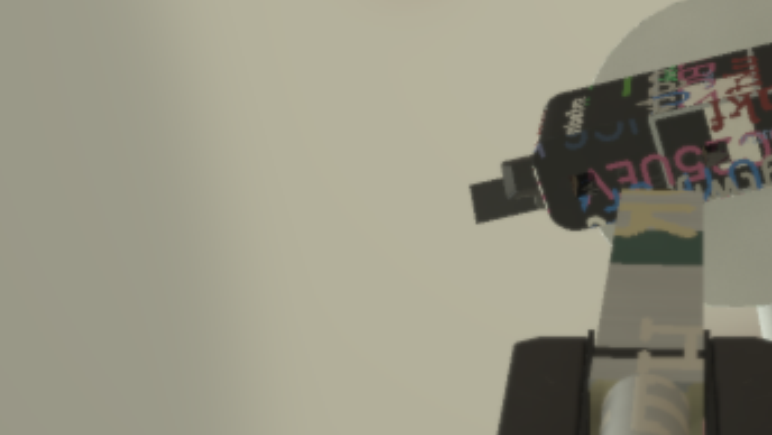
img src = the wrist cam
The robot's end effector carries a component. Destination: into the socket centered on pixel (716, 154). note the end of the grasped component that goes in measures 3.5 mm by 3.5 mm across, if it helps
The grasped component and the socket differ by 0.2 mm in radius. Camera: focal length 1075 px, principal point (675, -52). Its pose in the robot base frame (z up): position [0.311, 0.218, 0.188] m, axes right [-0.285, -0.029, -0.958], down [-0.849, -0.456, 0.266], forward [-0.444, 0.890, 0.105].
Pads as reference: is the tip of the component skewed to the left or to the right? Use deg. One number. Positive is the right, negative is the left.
2
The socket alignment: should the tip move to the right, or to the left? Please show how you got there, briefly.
Tip at (663, 199), socket at (716, 154)
Gap along the axis ≈ 17.8 mm
Pushed straight in, it lands at (663, 139)
Its miss has a component of 52.0 px to the left
Scale that way ≈ 6.42 px/mm
Offset = 52.0 / 6.42 = 8.1 mm
Answer: Right
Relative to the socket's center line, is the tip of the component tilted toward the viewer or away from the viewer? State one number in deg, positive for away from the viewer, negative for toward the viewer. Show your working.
If it were straight, the component would be seen about 31° from end-on
It's seen about 25° from end-on
Its rear end leans 31 - 25 = 6° toward the viewer, so its tip points away from the viewer
Answer: 6
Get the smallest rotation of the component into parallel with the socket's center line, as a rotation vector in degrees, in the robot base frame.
[0, 0, -6]
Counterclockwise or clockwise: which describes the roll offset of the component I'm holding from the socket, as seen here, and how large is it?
Clockwise, 15°.
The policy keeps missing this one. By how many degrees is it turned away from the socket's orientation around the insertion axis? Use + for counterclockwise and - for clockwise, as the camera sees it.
-15°
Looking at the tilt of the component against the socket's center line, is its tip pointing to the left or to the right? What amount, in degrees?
1° right
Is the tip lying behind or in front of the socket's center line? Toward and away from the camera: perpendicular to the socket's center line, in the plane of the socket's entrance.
In front
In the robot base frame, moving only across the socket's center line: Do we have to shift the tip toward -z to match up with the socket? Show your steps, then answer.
Move to the right ≈ 8.1 mm, along [-0.25, -0.02, -0.97]
Move away from the viewer ≈ 2.8 mm, along [-0.95, -0.17, 0.25]
z: 8.1 × -0.97 + 2.8 × 0.25 = -7.2 mm
Answer: Yes
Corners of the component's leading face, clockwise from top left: (650, 187), (675, 188), (675, 211), (650, 211)
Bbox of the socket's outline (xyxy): [700, 140, 731, 168]
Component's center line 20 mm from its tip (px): (657, 271)
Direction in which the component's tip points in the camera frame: [0.02, -0.21, 0.98]
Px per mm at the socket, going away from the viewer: 5.7
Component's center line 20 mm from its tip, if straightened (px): (661, 286)
